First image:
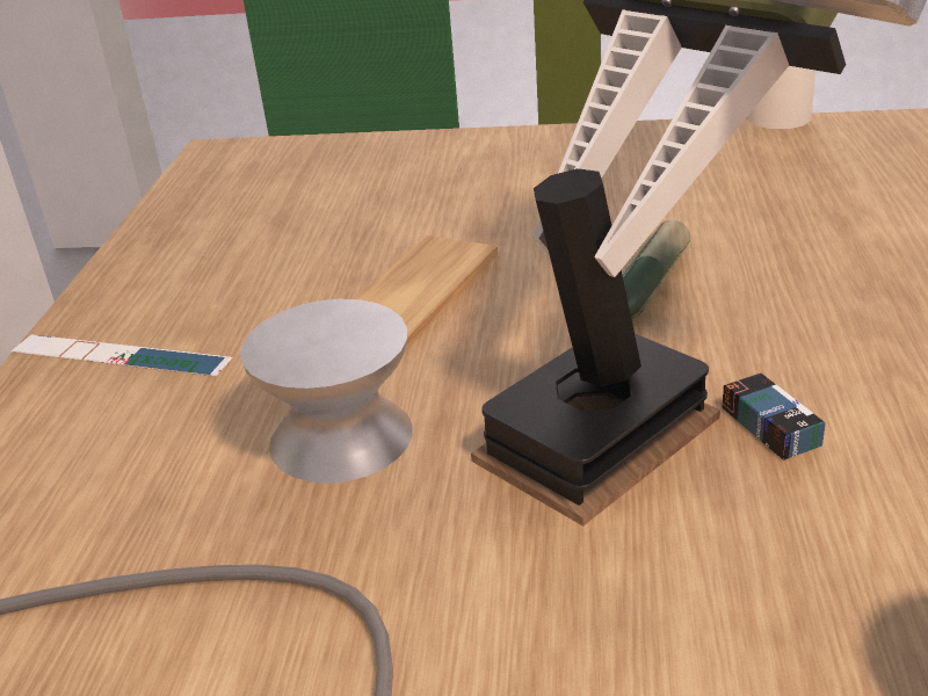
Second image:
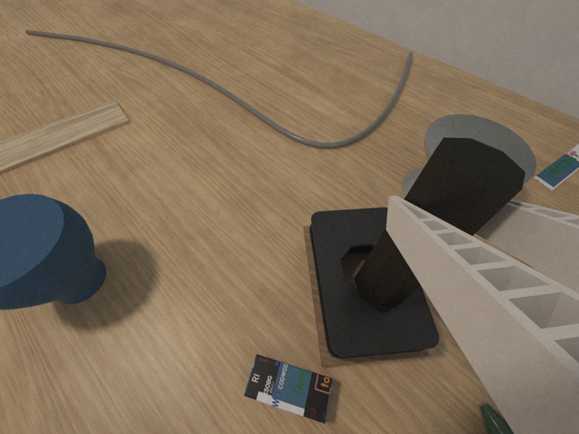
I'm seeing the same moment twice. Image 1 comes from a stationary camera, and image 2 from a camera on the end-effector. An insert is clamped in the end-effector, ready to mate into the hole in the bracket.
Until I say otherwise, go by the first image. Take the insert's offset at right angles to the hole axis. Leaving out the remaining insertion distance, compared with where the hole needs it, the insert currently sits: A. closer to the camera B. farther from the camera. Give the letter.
B
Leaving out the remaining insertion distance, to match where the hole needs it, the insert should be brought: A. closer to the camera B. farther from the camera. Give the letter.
A
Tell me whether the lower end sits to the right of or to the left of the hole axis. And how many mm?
Right, 7.2 mm
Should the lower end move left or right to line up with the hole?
Left
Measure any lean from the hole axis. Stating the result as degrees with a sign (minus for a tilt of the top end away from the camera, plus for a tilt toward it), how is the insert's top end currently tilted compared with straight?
+2°
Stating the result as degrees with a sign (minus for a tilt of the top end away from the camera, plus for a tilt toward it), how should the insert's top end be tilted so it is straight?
-2°
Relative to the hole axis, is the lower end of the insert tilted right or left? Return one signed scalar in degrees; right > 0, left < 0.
10
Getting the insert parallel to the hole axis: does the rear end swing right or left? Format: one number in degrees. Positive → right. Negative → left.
10
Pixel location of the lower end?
(609,366)
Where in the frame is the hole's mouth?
(593,387)
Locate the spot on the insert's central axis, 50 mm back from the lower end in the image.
(588,274)
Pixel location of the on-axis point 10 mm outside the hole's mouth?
(593,369)
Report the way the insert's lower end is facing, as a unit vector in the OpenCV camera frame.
[0.26, 0.81, 0.53]
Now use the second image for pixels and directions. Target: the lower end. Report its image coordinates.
(378,285)
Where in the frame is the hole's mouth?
(367,267)
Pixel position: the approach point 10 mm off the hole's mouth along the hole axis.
(372,261)
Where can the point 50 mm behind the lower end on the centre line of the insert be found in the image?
(418,236)
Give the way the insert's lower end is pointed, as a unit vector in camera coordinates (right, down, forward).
[-0.11, 0.65, 0.75]
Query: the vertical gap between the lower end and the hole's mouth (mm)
4.1 mm
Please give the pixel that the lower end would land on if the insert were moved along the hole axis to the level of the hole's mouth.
(376,288)
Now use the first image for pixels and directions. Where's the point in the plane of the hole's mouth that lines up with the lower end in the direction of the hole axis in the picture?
(609,373)
